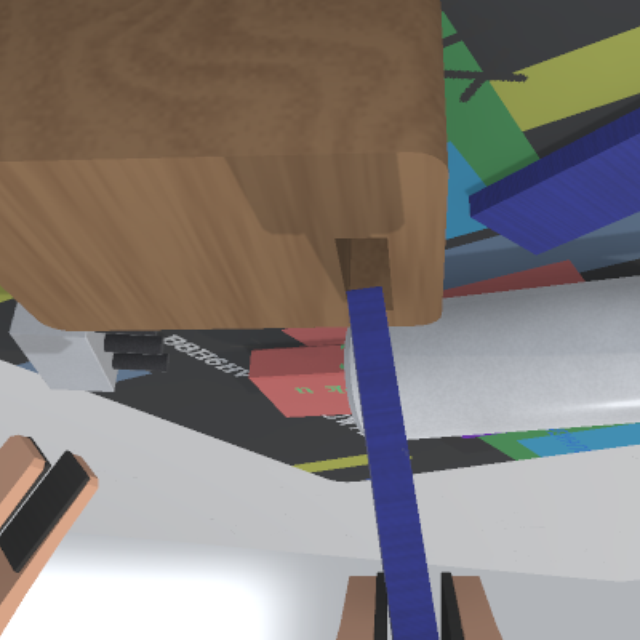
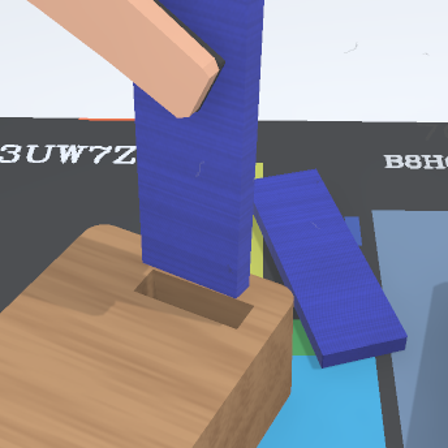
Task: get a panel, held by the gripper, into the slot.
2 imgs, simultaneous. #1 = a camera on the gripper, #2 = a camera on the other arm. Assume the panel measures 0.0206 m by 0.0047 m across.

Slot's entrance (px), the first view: (366, 277)
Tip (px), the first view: (366, 320)
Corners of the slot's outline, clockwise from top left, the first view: (334, 238), (387, 237), (393, 310), (349, 311)
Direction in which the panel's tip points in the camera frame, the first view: [-0.15, -0.86, 0.49]
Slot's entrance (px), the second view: (193, 298)
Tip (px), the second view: (195, 275)
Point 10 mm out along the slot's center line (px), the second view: (189, 259)
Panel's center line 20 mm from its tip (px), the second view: (195, 178)
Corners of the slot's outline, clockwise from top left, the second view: (152, 269), (254, 305), (237, 329), (133, 291)
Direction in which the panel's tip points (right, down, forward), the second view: [-0.10, 0.74, 0.67]
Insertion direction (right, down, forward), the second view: [-0.04, 0.64, 0.77]
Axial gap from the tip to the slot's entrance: 6 mm
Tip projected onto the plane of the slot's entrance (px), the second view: (197, 300)
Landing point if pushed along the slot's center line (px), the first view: (366, 280)
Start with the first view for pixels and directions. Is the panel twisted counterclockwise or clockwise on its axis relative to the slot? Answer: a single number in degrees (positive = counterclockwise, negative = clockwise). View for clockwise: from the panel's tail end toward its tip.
-2.2
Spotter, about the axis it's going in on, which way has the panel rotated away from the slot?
Clockwise
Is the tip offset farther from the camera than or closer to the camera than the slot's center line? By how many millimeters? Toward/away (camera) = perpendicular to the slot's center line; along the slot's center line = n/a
1 mm farther
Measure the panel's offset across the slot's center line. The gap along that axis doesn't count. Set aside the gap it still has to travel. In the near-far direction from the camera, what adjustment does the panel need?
Move it nearer the camera.
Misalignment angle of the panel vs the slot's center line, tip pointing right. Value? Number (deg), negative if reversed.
-8.5
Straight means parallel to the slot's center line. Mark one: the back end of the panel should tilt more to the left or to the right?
left
